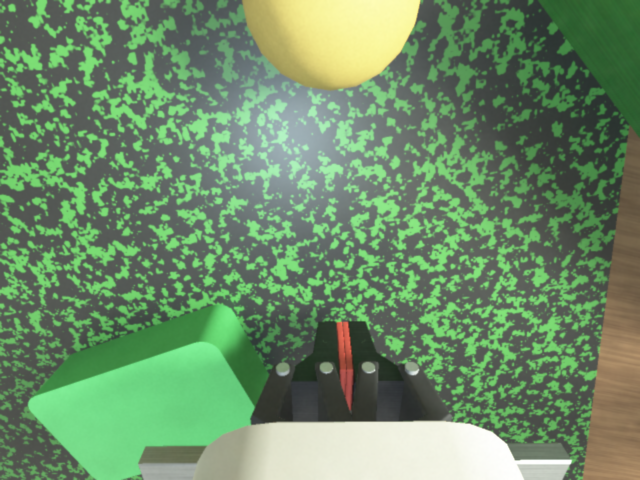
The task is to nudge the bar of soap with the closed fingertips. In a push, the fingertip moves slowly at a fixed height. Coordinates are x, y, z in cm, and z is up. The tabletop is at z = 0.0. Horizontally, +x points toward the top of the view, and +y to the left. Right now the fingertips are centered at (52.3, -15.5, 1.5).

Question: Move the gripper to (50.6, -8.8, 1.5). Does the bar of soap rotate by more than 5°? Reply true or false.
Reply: true

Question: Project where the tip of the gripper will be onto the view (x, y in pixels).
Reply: (190, 371)

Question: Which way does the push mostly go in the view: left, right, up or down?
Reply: left

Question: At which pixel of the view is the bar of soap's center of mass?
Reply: (162, 395)

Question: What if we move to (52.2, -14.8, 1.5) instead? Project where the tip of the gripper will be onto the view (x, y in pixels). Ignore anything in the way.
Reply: (326, 343)

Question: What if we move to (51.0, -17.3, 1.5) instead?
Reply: (381, 363)

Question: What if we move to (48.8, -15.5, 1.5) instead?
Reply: (339, 400)

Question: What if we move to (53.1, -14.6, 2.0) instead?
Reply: (322, 333)

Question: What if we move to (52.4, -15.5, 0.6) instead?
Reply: (340, 326)
